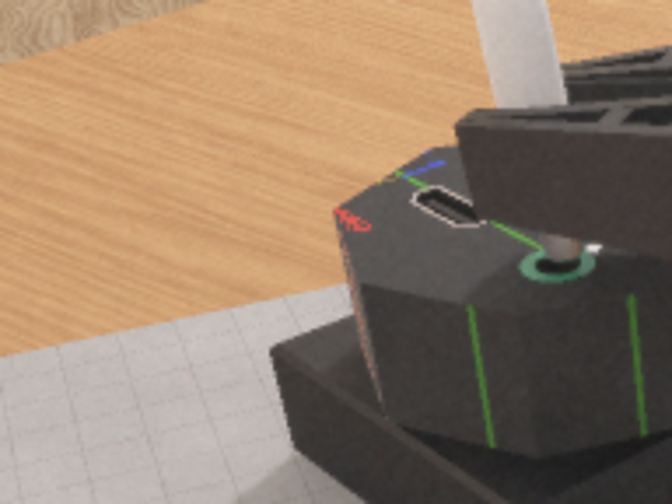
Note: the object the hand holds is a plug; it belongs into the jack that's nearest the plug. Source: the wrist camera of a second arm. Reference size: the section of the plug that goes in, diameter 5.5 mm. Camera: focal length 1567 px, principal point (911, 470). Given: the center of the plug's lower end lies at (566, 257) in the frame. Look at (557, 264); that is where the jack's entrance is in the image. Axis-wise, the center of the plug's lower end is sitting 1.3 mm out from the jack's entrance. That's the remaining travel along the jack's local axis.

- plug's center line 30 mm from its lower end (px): (516, 35)
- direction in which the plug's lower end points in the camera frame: [0.09, 0.84, 0.53]
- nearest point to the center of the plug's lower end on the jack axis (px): (556, 255)
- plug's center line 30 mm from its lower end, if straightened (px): (540, 37)
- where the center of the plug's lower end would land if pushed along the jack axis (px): (567, 266)
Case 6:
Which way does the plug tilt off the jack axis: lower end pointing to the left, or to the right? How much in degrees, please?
right, 5°
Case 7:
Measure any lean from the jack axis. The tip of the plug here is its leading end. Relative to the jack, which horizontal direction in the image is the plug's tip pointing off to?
Right
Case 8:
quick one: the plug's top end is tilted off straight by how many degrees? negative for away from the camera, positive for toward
-4°
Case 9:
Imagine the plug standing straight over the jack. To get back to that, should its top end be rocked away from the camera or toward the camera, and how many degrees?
Toward the camera, 4 degrees.
